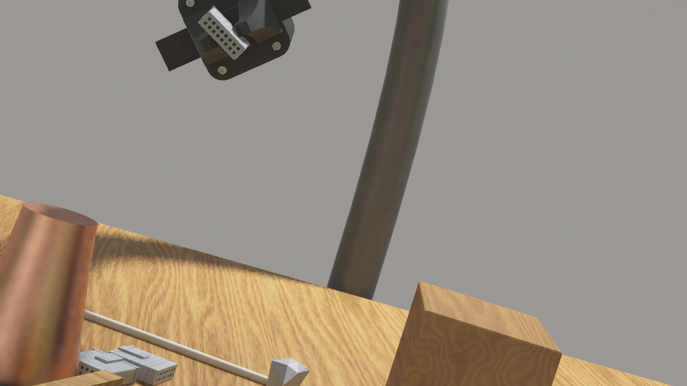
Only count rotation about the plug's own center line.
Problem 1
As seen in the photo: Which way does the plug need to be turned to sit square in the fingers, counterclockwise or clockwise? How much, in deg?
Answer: clockwise, 19 deg
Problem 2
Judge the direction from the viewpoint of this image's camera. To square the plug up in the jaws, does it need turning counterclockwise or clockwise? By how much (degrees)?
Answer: clockwise, 19 deg
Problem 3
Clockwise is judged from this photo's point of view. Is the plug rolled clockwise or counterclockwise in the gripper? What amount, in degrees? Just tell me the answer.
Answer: counterclockwise, 19 deg
